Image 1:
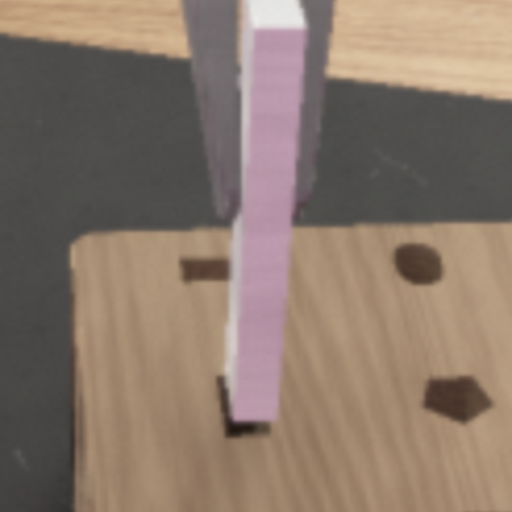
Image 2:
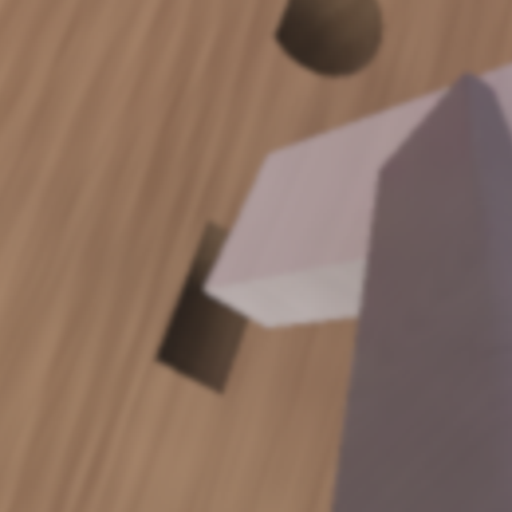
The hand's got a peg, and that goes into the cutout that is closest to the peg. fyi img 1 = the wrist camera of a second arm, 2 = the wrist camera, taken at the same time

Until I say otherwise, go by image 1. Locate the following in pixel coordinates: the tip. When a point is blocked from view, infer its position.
(250, 397)
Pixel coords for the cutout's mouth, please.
(243, 405)
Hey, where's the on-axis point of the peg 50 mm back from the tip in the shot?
(265, 157)
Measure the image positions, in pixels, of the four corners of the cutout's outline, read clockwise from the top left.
(215, 375), (260, 374), (271, 435), (225, 437)
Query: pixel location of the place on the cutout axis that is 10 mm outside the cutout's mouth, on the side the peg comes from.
(246, 366)
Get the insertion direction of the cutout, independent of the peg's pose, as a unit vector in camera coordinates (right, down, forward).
[-0.03, 0.65, 0.76]
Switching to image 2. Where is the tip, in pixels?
(265, 239)
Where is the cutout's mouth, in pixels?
(215, 305)
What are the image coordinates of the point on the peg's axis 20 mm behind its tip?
(354, 217)
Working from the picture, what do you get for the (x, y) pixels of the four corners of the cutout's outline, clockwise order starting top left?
(208, 219), (272, 254), (222, 396), (153, 360)
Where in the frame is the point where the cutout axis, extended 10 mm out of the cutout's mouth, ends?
(256, 287)
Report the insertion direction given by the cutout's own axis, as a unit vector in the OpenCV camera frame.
[-0.48, 0.35, 0.80]
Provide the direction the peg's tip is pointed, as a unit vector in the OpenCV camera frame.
[-0.44, 0.23, 0.87]
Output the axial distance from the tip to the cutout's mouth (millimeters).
7.9 mm
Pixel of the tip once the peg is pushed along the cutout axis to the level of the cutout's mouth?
(232, 255)
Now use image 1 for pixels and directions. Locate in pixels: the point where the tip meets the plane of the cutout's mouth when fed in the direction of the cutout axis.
(247, 427)
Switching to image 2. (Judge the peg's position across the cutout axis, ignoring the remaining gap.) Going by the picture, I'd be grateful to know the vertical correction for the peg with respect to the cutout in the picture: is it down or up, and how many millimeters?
Down, 4.3 mm
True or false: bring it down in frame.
True
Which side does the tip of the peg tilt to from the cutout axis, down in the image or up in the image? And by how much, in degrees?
Up, 5 deg
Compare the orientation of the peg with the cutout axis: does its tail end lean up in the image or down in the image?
Down
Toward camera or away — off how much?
4.7 mm away from the camera.
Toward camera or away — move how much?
4.7 mm toward the camera.
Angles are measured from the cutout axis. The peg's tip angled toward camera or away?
away
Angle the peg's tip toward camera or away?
toward
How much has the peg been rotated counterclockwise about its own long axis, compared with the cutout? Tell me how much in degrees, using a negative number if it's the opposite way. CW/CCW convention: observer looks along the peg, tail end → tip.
-2
